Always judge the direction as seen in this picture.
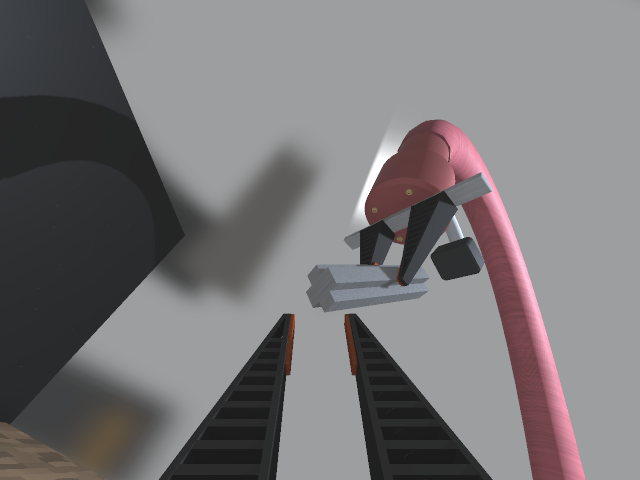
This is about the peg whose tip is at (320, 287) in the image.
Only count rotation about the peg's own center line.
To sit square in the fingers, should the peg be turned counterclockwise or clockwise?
clockwise
